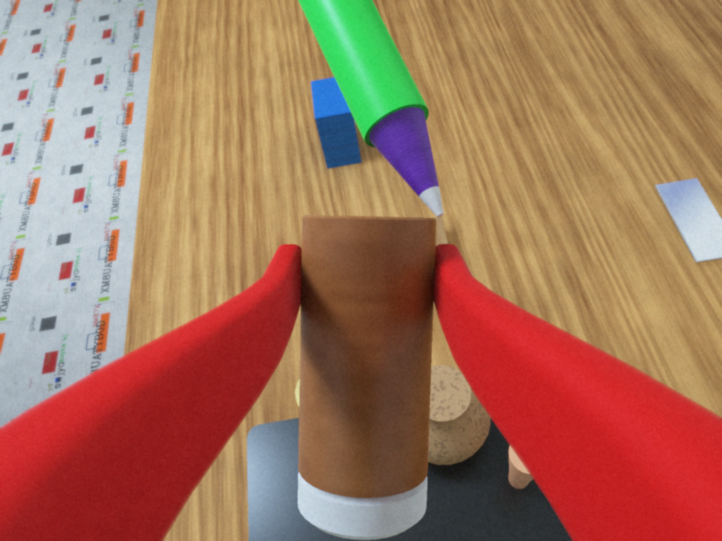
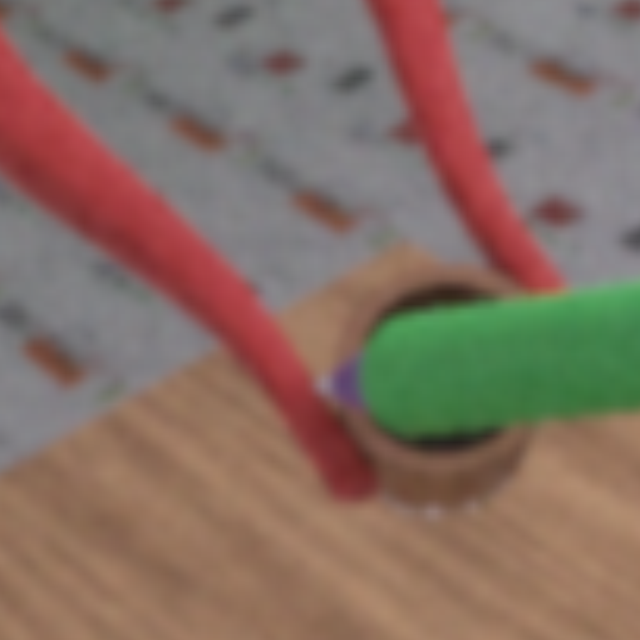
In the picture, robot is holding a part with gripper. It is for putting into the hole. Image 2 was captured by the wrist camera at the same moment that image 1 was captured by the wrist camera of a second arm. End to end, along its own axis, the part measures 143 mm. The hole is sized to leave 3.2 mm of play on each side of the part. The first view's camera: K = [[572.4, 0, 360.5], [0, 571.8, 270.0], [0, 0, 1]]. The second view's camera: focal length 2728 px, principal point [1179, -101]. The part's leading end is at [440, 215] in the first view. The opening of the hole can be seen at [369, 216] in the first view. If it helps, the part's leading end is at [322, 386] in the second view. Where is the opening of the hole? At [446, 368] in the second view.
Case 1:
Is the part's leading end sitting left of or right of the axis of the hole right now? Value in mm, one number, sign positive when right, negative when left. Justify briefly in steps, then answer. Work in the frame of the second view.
Leading end at [322, 386], hole at [446, 368]
Gap along the axis ≈ 0.5 mm
Pushed straight in, it lands at [322, 387]
Its miss has a component of 121.6 px left
Scale that way ≈ 9.94 px/mm
Offset = 121.6 / 9.94 = 12.2 mm
Answer: -12.2
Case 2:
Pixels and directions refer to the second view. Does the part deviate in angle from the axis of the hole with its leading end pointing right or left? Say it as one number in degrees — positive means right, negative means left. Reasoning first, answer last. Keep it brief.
Leading end at [322, 386]
50 mm back along its center line: [608, 350]
If it were straight, that would be at [307, 314]
The difference has a component of 303.7 px right
At about 11.56 px/mm, that's 303.7 / 11.56 = 26.3 mm
Its rear end leans asin(26.3 / 50) = 32° that way, so its leading end points left
Answer: -32
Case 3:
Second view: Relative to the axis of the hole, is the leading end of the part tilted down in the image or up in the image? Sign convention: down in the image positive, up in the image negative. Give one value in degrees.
-1
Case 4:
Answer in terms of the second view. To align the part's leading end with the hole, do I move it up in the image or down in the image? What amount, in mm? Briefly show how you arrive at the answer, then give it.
Leading end at [322, 386], hole at [446, 368]
Gap along the axis ≈ 0.5 mm
Pushed straight in, it lands at [322, 387]
Its miss has a component of 22.9 px down in the image
Scale that way ≈ 9.67 px/mm
Offset = 22.9 / 9.67 = 2.4 mm
Answer: Up, 2.4 mm
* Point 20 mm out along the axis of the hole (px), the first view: [372, 95]
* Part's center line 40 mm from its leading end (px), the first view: [344, 20]
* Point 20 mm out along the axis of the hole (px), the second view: [449, 341]
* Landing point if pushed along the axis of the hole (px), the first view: [440, 218]
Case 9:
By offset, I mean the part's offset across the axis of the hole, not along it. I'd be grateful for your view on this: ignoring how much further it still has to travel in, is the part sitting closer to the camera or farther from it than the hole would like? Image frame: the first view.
closer
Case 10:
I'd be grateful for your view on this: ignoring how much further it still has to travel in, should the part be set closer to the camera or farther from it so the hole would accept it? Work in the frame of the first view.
farther
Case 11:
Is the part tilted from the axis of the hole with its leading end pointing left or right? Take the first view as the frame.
Right
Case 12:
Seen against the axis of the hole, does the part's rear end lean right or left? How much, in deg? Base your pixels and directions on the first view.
Left, 26°
